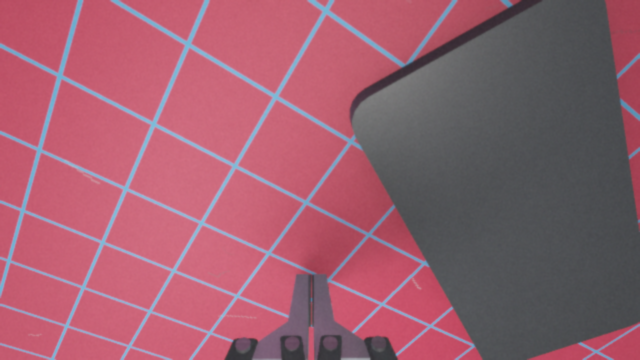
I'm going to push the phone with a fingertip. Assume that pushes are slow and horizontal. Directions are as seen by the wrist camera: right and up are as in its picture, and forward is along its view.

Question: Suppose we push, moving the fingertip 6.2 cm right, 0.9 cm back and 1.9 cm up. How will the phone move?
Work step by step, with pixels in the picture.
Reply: The push goes from (311, 285) to (476, 242).
In the picture, it goes mostly right.
The center of mass is at (520, 228).
The push's line passes through the center of mass.
Pushing right, through the center of mass, slides it with almost no turn.
Answer: It slides along with almost no turn.

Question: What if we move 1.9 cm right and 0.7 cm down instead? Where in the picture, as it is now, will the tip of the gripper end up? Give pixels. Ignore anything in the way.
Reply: (359, 302)
